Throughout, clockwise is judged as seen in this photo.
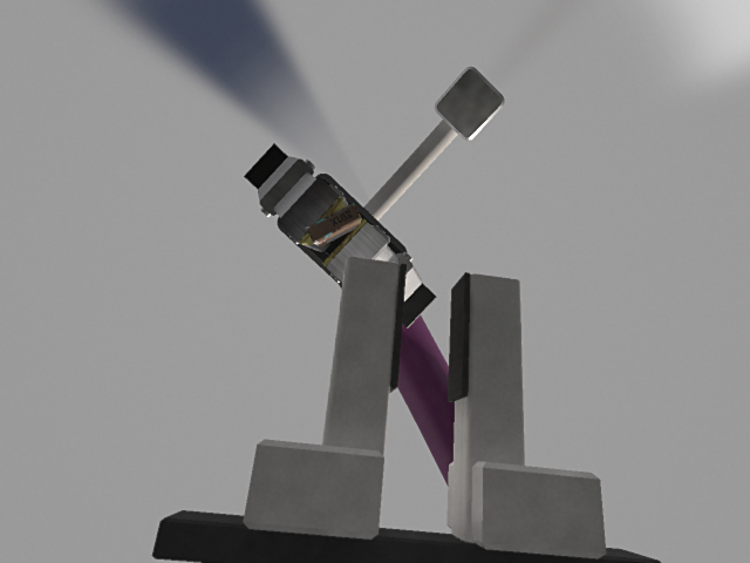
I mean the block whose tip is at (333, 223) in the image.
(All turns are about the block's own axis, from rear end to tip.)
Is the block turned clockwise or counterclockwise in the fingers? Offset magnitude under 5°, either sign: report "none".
Clockwise
